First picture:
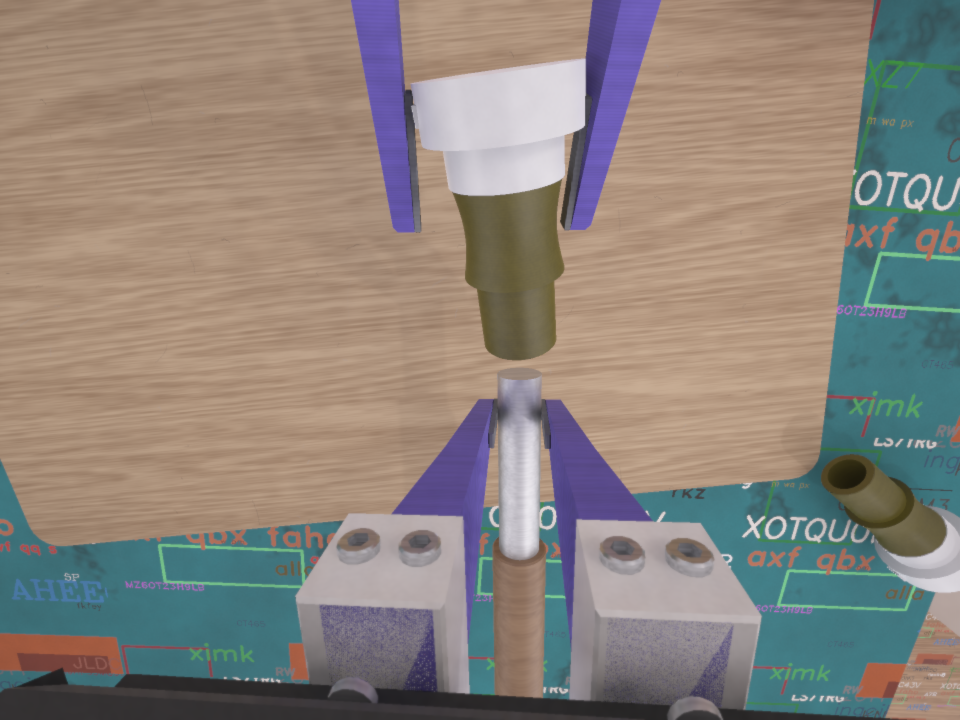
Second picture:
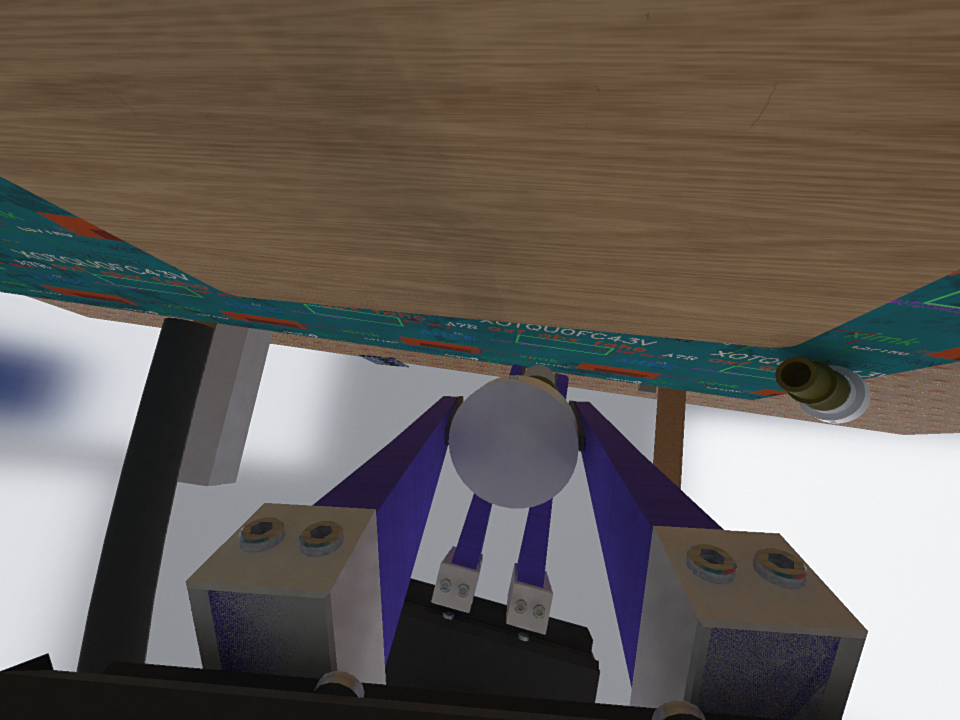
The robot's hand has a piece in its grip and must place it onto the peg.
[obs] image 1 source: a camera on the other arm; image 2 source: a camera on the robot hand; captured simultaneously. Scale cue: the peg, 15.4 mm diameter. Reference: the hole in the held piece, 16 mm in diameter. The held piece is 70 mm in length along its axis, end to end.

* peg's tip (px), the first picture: (519, 373)
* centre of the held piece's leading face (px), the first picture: (520, 340)
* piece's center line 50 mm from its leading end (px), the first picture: (505, 168)
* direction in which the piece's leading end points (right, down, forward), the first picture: [0.12, 0.82, 0.57]
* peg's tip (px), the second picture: (538, 380)
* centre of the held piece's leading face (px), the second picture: (535, 399)
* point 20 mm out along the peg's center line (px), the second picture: (541, 372)
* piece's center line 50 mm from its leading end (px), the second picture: (520, 428)
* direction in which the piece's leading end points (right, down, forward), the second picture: [0.21, -0.12, 0.97]
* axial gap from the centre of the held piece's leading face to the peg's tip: 14.0 mm
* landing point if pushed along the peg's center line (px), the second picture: (534, 403)
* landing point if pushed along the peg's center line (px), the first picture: (520, 383)

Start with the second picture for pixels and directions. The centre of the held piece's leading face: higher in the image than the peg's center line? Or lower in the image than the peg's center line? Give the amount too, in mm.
lower, 11.3 mm

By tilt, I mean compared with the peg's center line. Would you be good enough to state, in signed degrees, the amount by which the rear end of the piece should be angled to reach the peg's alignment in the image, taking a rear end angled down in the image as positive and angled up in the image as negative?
-18.2°

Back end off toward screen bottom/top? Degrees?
Toward screen bottom, 18.2°
